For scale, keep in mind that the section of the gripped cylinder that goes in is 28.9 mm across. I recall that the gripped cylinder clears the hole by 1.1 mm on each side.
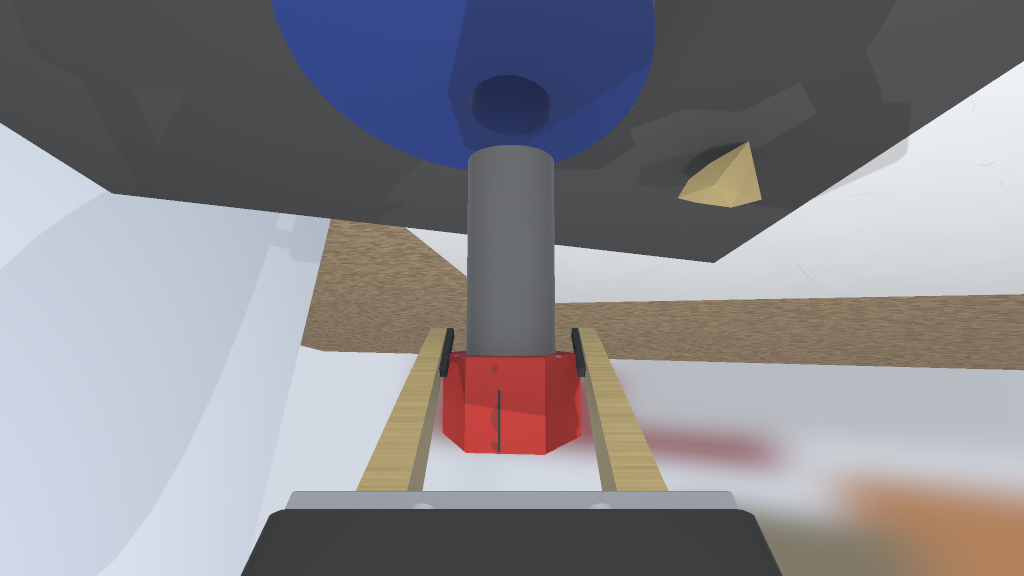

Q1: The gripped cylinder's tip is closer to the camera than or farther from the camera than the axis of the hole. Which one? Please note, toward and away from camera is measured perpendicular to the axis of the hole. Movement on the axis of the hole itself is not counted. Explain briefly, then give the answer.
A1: Tip at x=511, y=163, hole at x=511, y=108
Gap along the axis ≈ 28.3 mm
Pushed straight in, it lands at x=517, y=96
Its miss has a component of 12.8 px closer to the camera
Scale that way ≈ 2.0 px/mm
Offset = 12.8 / 2.0 = 6.4 mm
Answer: closer
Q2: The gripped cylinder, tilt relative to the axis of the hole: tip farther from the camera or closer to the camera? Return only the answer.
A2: closer
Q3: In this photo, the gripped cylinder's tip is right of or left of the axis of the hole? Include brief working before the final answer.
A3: Tip at x=511, y=163, hole at x=511, y=108
Gap along the axis ≈ 28.3 mm
Pushed straight in, it lands at x=517, y=96
Its miss has a component of 5.1 px right
Scale that way ≈ 2.72 px/mm
Offset = 5.1 / 2.72 = 1.9 mm
Answer: right
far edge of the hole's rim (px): x=508, y=135
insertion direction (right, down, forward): [0.08, -0.95, 0.31]
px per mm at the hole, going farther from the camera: 1.9
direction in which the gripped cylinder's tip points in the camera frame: [0.00, -1.00, 0.08]
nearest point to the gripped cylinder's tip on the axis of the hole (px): x=504, y=173
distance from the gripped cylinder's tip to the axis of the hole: 6.7 mm
